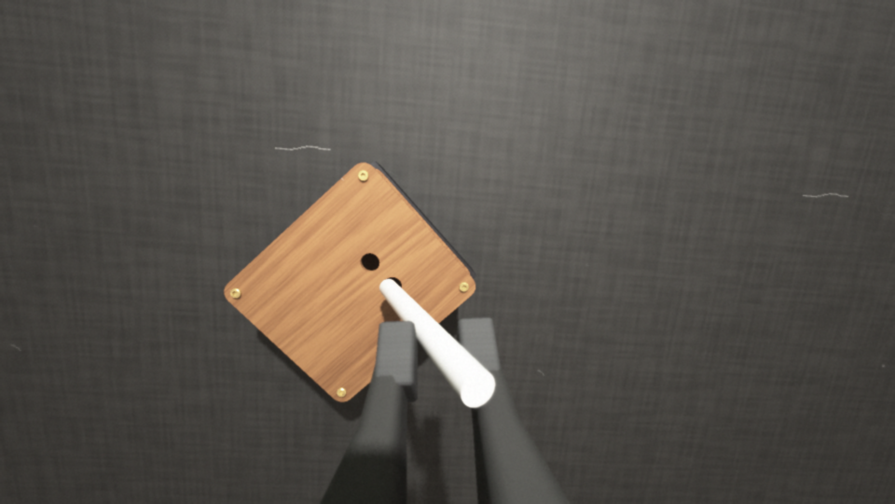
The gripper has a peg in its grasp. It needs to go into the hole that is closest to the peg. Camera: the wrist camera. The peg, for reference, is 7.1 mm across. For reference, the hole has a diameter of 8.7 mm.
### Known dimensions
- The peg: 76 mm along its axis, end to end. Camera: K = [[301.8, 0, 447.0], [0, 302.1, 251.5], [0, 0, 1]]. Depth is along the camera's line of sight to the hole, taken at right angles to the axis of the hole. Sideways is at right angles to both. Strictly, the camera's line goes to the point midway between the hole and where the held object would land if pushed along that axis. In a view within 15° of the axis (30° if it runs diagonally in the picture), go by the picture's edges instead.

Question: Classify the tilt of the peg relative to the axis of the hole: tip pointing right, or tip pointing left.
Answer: left

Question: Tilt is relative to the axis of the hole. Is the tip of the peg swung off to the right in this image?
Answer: No.

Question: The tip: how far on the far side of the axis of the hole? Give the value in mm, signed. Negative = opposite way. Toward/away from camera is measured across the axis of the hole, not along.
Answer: -2.8

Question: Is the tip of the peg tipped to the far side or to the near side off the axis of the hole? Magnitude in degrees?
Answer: 10.0° to the far side

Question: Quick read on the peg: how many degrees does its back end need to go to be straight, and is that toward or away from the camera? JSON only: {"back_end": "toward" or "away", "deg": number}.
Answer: {"back_end": "away", "deg": 10.0}
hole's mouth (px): (392, 286)
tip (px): (388, 287)
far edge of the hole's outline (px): (388, 294)
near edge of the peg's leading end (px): (391, 279)
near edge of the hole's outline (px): (396, 277)
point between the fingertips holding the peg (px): (436, 332)
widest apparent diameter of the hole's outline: 19 px
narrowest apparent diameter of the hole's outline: 18 px
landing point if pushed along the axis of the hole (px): (392, 279)
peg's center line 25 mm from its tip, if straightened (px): (377, 308)
